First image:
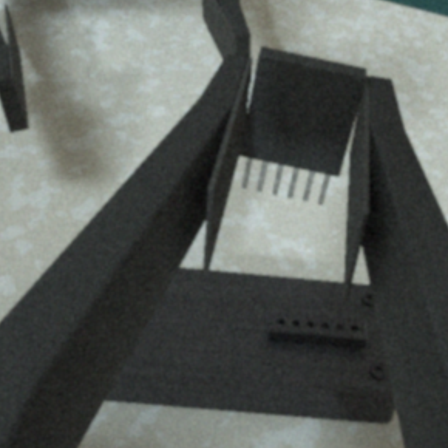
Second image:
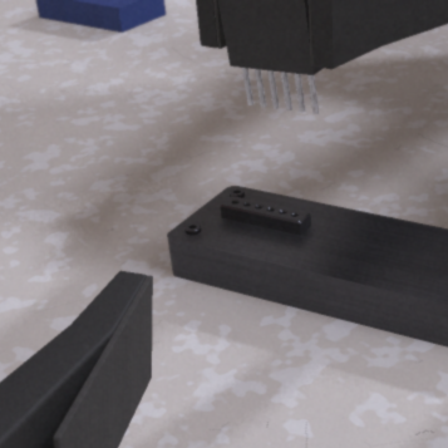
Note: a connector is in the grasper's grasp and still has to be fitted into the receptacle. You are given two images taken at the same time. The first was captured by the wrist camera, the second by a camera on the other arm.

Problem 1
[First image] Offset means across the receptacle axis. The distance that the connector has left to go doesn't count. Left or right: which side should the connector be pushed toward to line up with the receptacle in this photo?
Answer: right
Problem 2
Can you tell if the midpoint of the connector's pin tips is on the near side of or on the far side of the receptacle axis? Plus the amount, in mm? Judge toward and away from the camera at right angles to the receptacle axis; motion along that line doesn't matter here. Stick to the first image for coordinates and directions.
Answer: far side, 7.4 mm
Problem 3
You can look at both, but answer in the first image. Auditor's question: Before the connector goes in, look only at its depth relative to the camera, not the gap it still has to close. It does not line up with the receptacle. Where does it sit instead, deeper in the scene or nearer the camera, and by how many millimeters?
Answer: Deeper in the scene, 7.4 mm
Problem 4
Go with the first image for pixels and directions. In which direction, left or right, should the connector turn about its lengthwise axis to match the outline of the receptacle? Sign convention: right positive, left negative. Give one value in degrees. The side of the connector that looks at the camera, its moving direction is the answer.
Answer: 5
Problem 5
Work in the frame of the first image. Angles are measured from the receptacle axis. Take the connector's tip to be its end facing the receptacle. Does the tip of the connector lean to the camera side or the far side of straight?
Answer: It leans to the camera side, by 4°.
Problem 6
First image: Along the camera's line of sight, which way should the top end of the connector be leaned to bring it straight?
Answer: Toward the camera
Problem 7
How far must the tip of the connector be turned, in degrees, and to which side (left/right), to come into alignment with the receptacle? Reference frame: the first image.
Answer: 4 degrees, right
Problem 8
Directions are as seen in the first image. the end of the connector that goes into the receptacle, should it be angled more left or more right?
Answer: right
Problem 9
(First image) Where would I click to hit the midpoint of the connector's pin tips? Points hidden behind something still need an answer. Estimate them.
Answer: (282, 195)
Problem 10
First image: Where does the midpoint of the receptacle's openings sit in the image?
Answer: (318, 324)
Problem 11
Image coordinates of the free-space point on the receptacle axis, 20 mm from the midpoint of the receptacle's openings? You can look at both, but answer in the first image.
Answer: (330, 265)
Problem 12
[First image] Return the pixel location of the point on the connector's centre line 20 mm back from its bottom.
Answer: (299, 120)
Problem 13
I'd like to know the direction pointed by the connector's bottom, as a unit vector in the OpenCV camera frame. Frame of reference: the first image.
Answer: [-0.18, 0.85, 0.50]
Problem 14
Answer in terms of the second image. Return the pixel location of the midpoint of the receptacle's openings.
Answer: (264, 208)
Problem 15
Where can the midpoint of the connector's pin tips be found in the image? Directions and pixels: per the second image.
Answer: (282, 108)
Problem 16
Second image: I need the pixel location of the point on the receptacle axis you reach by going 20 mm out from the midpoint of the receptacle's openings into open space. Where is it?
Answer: (259, 133)
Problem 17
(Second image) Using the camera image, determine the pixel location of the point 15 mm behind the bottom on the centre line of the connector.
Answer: (272, 40)
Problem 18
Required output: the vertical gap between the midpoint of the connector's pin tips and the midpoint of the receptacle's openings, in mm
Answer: 31.2 mm
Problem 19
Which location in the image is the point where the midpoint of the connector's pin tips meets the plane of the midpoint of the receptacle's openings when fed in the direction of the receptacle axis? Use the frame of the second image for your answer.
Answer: (289, 233)
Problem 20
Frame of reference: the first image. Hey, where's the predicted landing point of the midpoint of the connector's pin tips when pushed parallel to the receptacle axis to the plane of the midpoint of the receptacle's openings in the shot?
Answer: (268, 290)
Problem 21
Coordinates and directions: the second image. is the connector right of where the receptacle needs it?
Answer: yes
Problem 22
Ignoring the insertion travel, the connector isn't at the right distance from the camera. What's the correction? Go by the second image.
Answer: Move it farther from the camera.
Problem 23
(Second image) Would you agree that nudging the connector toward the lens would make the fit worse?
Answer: Yes
